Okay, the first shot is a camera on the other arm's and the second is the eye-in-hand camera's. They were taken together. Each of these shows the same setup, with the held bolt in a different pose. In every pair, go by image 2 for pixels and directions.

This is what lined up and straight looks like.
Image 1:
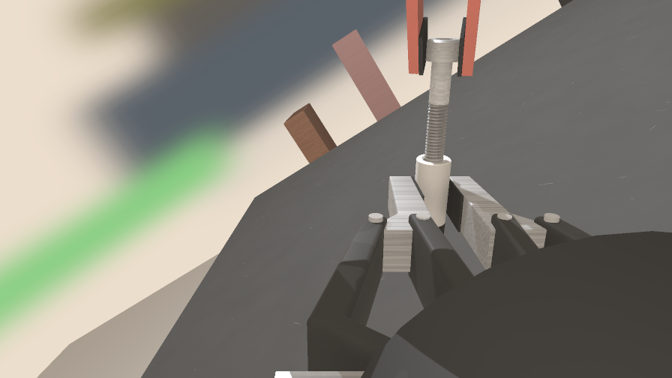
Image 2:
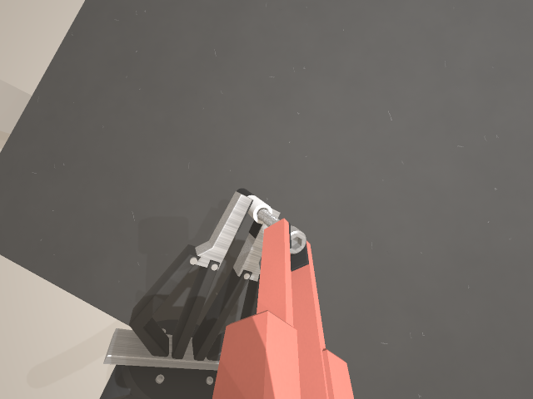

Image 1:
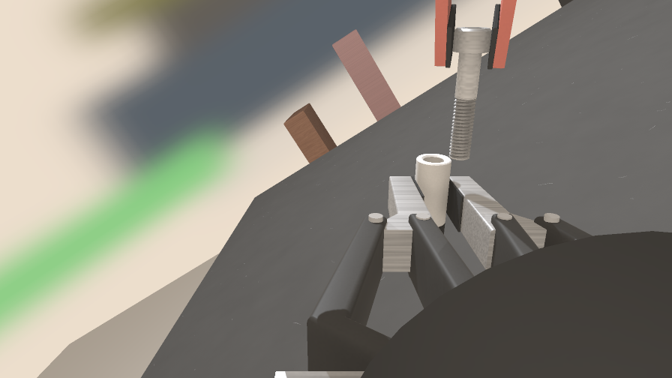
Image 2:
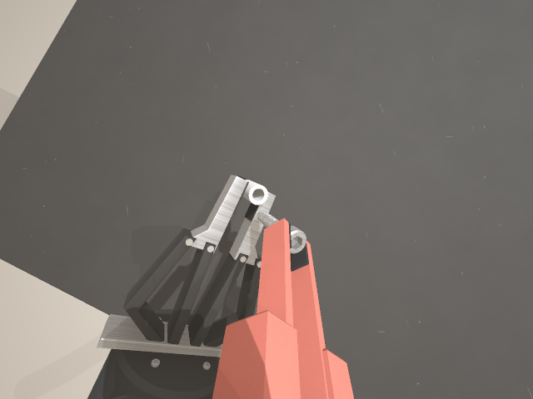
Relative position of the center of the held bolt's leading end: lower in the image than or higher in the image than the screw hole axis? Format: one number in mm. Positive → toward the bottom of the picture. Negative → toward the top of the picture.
13.5
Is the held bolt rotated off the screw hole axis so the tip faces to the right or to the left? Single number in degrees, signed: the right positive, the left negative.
0.0
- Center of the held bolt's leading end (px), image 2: x=262, y=215
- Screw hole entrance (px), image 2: x=258, y=195
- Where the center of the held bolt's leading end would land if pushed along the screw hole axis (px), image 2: x=259, y=213

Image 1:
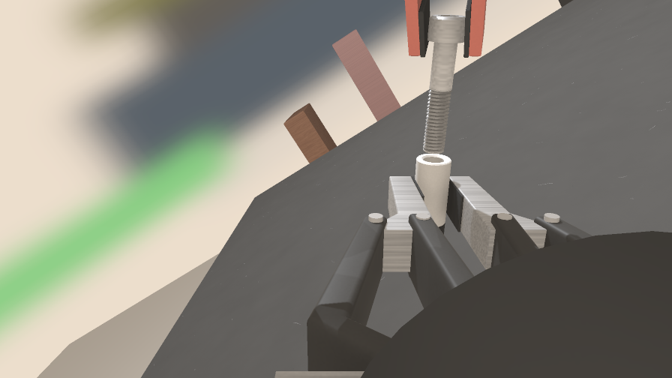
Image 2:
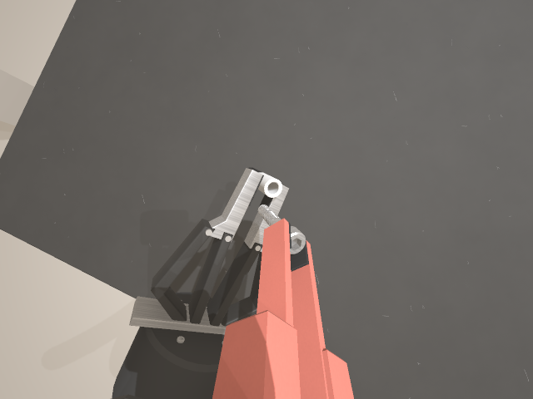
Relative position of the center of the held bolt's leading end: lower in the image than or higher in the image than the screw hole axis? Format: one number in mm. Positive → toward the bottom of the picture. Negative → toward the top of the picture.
11.8
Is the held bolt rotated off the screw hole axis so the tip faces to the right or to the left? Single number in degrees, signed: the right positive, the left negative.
0.1
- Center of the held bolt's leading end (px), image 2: x=263, y=209
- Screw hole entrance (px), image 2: x=273, y=188
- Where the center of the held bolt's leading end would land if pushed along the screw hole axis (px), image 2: x=258, y=205

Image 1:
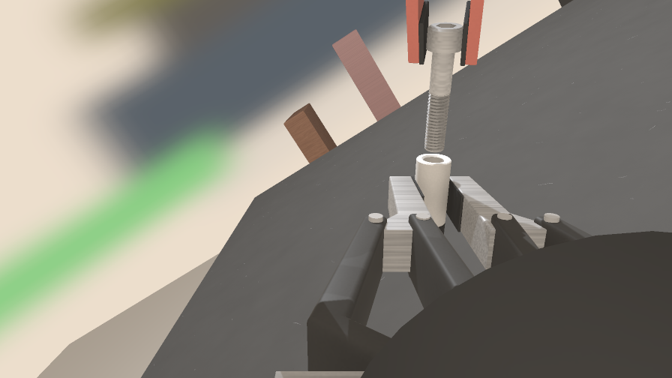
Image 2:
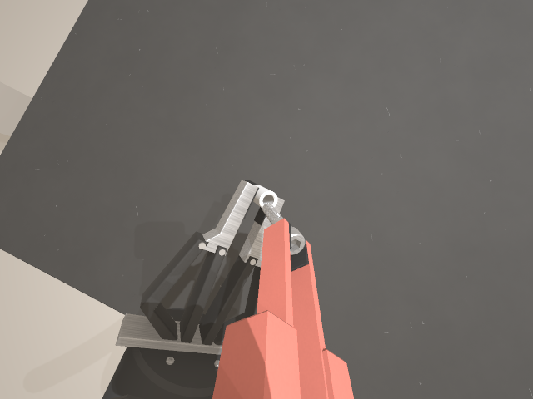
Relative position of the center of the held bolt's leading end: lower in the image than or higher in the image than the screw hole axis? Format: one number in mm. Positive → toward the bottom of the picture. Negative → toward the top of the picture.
3.2
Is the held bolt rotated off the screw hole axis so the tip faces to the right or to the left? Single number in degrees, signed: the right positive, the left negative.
5.6
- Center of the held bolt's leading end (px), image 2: x=267, y=207
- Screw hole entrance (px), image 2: x=268, y=200
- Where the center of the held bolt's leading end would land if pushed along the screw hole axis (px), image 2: x=264, y=205
